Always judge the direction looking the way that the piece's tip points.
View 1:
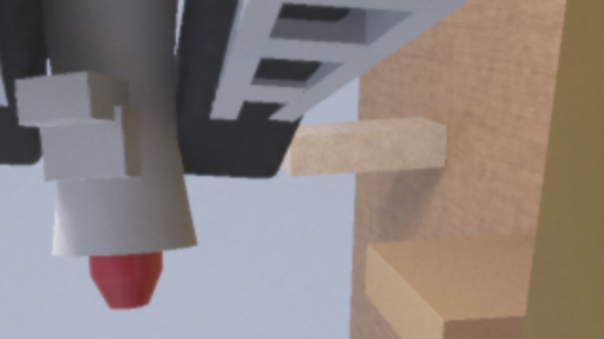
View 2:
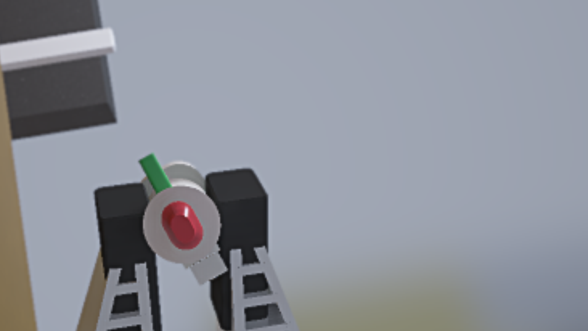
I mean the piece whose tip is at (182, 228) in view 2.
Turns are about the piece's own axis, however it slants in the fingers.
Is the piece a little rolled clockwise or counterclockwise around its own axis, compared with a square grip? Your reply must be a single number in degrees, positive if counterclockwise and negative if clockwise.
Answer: -22.0
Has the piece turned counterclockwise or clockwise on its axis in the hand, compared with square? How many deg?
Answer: clockwise, 22.0°
